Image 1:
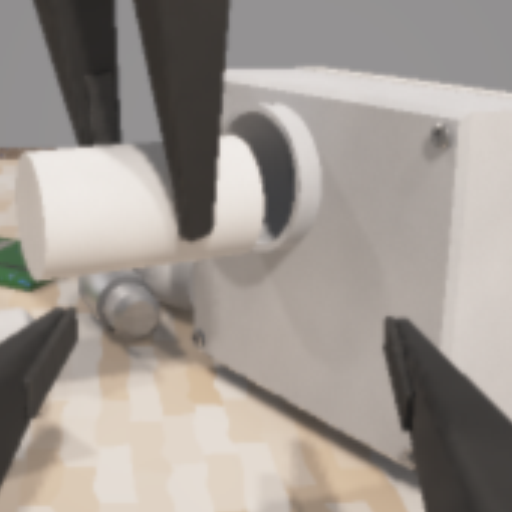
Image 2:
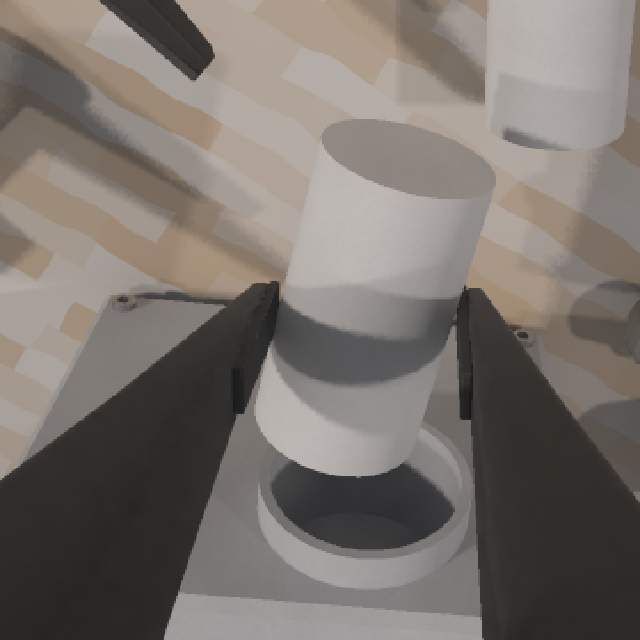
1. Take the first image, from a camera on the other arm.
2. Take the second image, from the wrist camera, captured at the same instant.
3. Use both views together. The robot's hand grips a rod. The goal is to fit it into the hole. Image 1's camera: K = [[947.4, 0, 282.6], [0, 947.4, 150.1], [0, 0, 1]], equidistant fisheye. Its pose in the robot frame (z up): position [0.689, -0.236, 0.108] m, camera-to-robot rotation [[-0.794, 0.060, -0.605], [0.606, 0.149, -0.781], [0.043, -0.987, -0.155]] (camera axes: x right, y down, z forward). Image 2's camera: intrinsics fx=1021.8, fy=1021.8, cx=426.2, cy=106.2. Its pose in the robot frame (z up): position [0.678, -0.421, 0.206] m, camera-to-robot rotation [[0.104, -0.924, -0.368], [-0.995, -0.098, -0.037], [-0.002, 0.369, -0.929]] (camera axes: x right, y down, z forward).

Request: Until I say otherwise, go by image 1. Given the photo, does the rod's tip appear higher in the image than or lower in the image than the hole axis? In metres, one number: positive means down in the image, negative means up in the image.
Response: 0.0036

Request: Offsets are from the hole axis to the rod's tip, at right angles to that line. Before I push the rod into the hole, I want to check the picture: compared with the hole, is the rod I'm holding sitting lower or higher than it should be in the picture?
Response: lower

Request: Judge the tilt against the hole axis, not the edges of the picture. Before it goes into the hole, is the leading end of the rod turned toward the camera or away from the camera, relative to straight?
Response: toward

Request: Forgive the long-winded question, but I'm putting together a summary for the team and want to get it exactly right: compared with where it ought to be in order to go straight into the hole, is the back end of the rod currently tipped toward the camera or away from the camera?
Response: Away

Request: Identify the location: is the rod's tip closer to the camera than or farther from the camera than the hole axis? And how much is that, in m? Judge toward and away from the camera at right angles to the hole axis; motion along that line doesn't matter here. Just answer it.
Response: Closer, 0.0055 m

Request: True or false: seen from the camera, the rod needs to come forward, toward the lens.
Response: False

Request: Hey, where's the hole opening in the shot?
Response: (254, 178)

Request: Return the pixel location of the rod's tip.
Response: (236, 194)

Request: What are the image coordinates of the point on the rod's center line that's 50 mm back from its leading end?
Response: (31, 216)

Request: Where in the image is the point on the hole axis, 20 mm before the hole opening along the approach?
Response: (185, 184)

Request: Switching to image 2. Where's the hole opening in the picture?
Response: (366, 475)

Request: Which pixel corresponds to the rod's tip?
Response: (336, 419)

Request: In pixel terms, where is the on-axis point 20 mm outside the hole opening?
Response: (376, 380)

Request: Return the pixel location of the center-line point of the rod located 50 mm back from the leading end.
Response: (409, 158)

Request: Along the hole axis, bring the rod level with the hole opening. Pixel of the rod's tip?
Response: (332, 463)

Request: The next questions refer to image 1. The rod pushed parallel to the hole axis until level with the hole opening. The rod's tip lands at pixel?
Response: (268, 191)

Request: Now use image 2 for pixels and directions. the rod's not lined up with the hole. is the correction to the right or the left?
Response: to the right

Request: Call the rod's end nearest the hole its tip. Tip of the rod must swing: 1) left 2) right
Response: 2

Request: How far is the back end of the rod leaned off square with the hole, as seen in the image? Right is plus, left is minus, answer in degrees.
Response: 9°
